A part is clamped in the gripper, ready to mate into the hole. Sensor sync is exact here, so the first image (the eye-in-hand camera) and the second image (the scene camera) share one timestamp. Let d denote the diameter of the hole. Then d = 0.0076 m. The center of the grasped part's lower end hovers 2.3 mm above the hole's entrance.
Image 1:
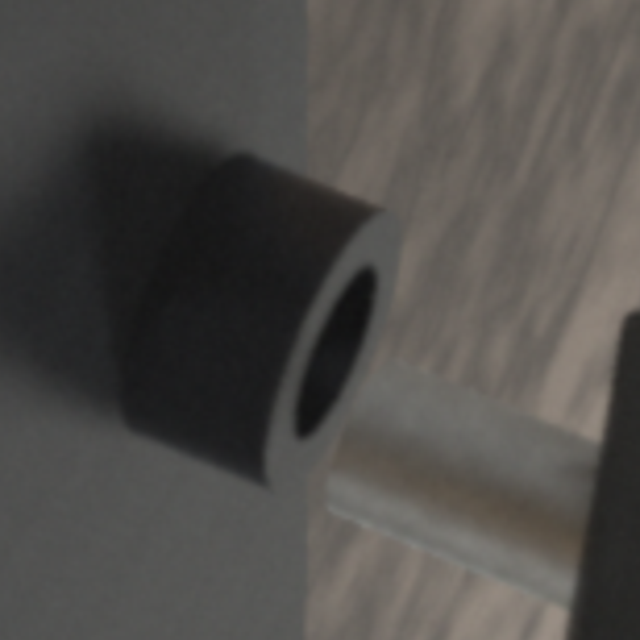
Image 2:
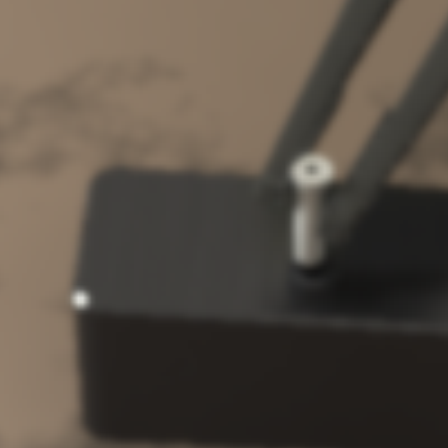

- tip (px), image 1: (362, 434)
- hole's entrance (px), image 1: (335, 353)
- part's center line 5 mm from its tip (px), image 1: (478, 482)
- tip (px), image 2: (308, 254)
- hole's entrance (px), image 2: (312, 268)
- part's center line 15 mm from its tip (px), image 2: (310, 208)
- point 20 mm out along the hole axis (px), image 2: (315, 207)
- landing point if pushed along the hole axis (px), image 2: (308, 261)
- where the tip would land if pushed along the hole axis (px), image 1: (309, 412)
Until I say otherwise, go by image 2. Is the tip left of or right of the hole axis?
left
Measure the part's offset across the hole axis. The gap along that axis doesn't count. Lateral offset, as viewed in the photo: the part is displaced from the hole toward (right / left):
Left
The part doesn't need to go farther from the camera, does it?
No, it doesn't.
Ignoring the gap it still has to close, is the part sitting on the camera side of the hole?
No
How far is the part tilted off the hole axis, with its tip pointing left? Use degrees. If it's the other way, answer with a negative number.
0.0
